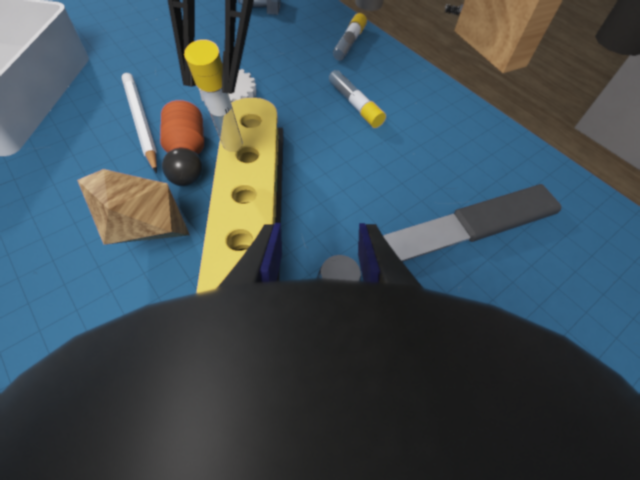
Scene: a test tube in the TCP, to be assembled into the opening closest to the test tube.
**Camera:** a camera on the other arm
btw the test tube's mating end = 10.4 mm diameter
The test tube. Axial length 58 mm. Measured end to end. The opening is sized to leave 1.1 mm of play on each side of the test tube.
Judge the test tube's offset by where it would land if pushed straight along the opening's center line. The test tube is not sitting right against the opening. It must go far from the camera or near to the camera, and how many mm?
Far from the camera, by 4.6 mm.

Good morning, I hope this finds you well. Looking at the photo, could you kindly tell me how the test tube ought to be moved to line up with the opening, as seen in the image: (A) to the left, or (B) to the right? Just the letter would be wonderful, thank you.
B

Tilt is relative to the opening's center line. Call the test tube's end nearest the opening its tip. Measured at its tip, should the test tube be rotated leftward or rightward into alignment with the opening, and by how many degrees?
Leftward, 5.0°

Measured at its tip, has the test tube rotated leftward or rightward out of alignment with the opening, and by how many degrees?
Rightward, 5.0°

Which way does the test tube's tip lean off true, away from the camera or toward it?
Away

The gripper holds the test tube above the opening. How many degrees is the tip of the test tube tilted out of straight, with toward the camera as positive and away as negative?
-10.5°
